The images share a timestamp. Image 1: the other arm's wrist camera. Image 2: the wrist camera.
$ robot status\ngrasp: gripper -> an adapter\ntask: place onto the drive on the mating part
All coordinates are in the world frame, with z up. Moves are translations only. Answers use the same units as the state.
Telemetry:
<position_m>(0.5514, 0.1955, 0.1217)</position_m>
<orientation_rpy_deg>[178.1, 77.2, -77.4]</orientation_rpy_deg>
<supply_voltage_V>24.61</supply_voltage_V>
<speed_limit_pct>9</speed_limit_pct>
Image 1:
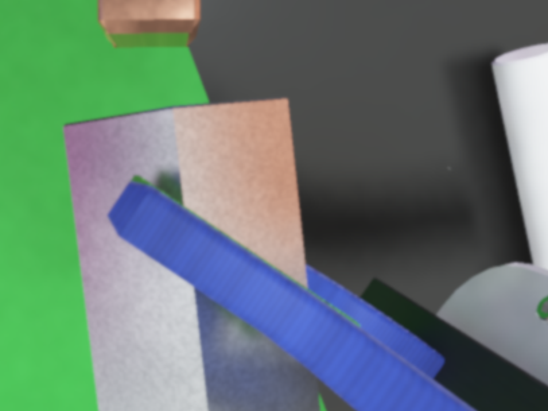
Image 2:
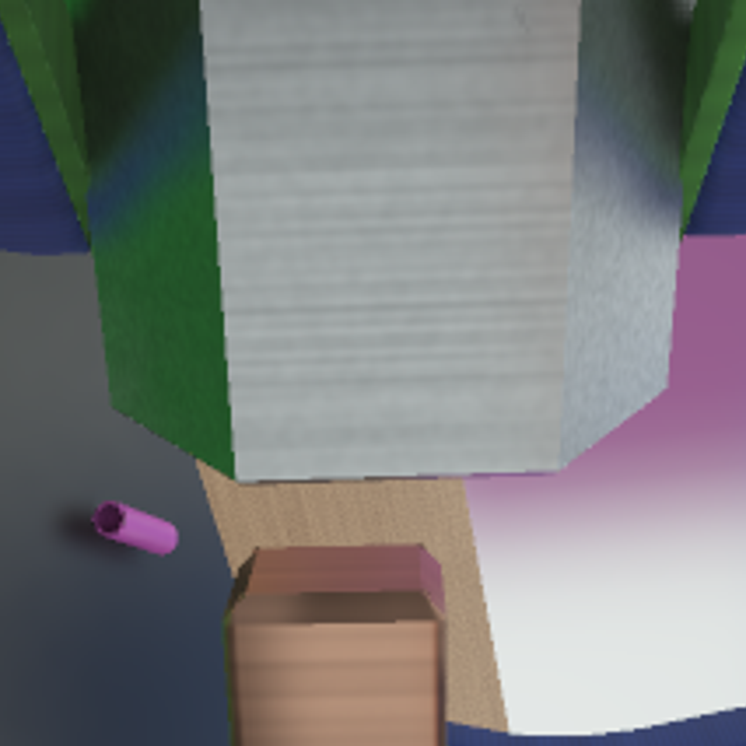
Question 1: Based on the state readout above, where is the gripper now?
(0.5514, 0.1955, 0.1217)
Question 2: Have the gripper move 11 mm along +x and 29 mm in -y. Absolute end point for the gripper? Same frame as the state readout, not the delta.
(0.5624, 0.1665, 0.1217)
